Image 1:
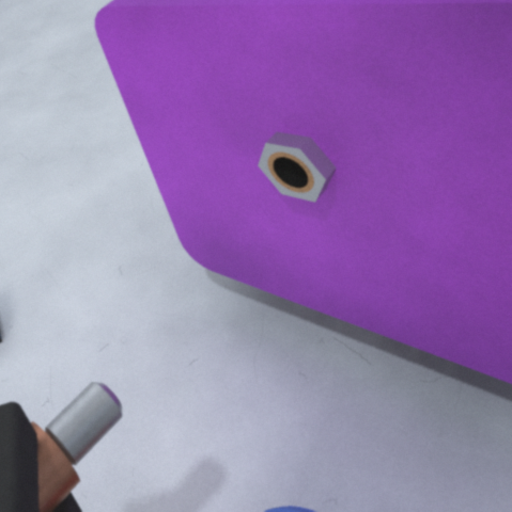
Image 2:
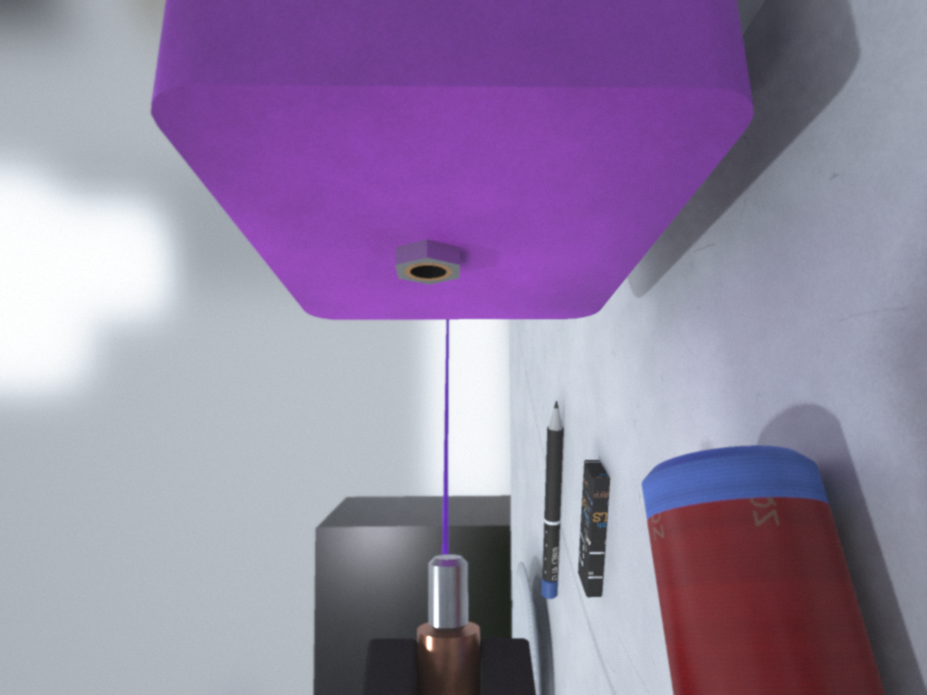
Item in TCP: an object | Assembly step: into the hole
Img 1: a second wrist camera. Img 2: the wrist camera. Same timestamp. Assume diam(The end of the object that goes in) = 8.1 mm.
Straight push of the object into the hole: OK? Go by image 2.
No. Tilt the object's rear end 4 deg towards the camera, pivoting on its tip. Shift the object 4.4 mm left. Then slide it straight in.
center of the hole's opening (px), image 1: (290,172)
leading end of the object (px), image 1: (110,395)
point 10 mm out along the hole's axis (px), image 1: (265,199)
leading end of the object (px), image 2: (447,557)
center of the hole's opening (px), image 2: (428,271)
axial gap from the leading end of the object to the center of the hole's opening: 63.6 mm
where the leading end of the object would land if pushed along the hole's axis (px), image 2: (447,271)
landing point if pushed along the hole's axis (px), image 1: (295,187)
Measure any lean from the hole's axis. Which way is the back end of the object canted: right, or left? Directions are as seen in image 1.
It's canted left.
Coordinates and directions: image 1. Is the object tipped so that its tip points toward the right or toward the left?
Its tip points toward the right.
